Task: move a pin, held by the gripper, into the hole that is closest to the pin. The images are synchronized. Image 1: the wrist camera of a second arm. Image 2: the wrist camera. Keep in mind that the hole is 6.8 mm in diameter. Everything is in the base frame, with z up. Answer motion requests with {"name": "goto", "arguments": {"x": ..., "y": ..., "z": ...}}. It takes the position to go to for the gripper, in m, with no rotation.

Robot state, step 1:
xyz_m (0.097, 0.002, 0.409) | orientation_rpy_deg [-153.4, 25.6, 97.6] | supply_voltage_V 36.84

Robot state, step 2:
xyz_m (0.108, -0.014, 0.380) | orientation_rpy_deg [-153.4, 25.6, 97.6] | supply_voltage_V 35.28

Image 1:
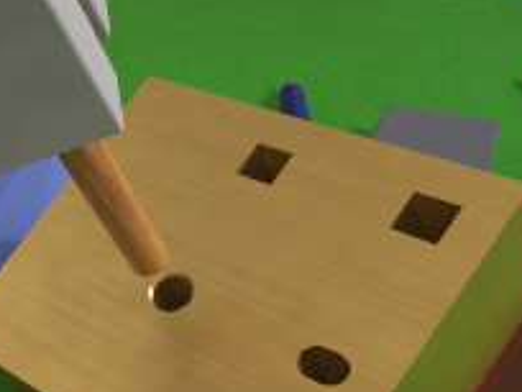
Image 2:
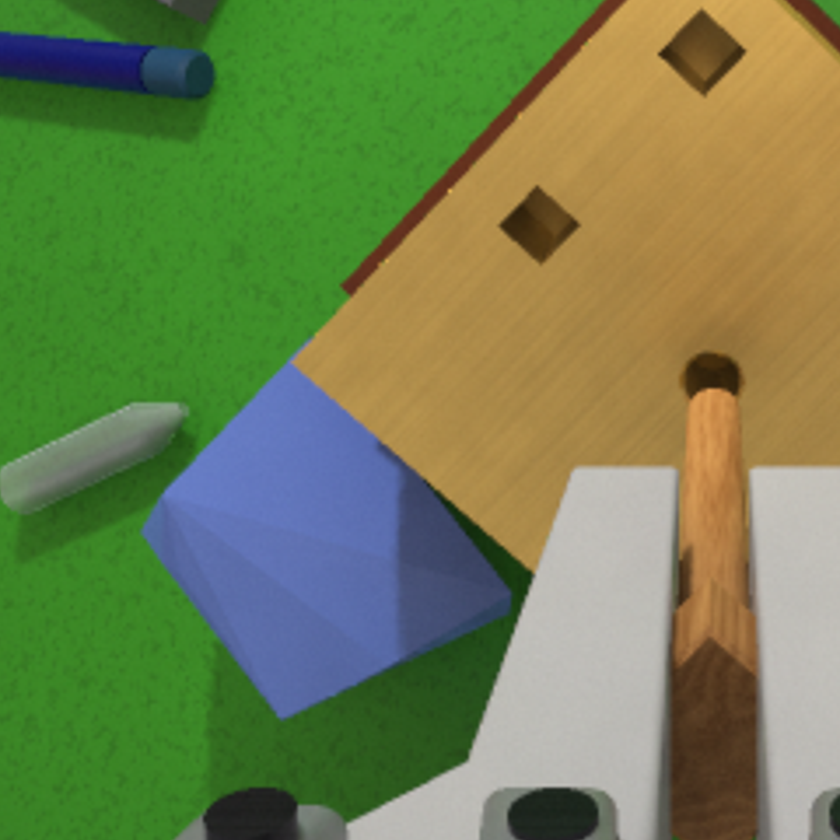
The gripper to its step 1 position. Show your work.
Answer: Now at (0.108, -0.014, 0.380)
Move by (-0.011, 0.016, 0.029)
x: 0.108 - 0.011 = 0.097
y: -0.014 + 0.016 = 0.002
z: 0.380 + 0.029 = 0.409
Final answer: {"name": "goto", "arguments": {"x": 0.097, "y": 0.002, "z": 0.409}}

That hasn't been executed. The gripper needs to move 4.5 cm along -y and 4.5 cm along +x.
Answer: {"name": "goto", "arguments": {"x": 0.153, "y": -0.059, "z": 0.380}}
